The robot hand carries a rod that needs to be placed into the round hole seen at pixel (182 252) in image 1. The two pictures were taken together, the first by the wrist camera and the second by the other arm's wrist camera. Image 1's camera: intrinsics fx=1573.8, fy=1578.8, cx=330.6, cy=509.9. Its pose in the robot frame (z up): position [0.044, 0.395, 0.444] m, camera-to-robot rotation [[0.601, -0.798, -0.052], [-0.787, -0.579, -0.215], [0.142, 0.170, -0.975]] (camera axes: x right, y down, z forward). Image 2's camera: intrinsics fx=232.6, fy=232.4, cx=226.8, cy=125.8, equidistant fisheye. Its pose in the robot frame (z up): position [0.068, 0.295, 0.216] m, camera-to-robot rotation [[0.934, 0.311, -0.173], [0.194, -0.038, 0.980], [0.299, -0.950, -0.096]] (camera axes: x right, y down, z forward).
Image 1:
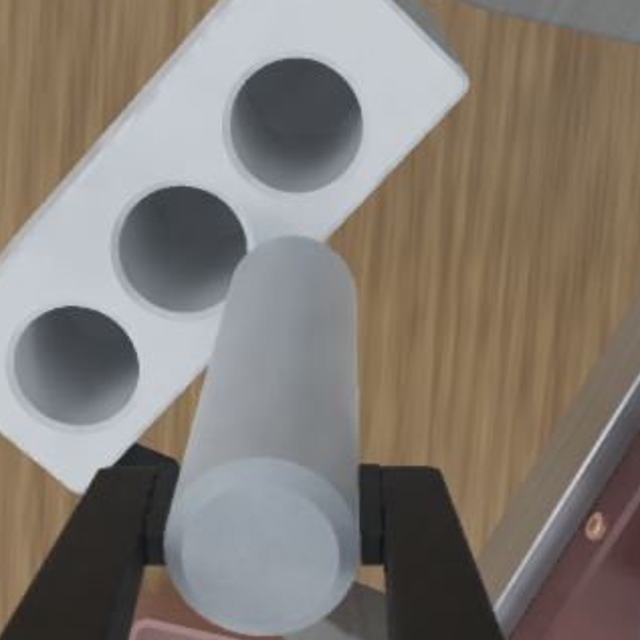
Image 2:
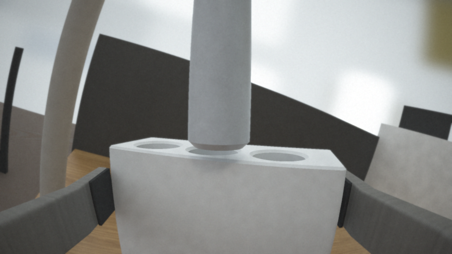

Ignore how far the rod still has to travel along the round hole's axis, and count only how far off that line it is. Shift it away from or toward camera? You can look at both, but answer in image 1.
Toward
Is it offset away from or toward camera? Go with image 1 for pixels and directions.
Away
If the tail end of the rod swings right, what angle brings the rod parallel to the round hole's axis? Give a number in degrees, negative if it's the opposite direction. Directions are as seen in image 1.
+0.7
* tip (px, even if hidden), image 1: (293, 295)
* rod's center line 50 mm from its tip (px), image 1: (279, 405)
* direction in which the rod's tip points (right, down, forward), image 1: [0.01, -0.40, 0.92]
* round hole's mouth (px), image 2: (213, 149)
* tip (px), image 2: (218, 146)
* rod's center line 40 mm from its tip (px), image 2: (221, 24)
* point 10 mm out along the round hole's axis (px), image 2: (213, 124)
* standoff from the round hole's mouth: 4.3 mm
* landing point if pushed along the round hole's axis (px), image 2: (218, 159)
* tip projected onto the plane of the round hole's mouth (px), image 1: (293, 287)
